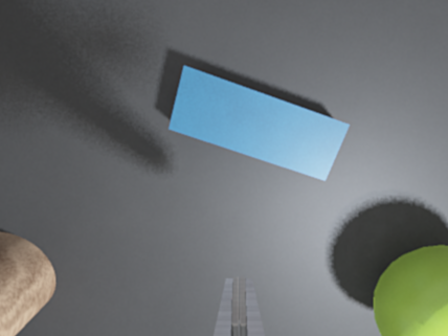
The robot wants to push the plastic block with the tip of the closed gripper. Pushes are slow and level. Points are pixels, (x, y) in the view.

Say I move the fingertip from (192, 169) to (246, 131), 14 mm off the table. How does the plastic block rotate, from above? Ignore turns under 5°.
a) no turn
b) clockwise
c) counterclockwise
b
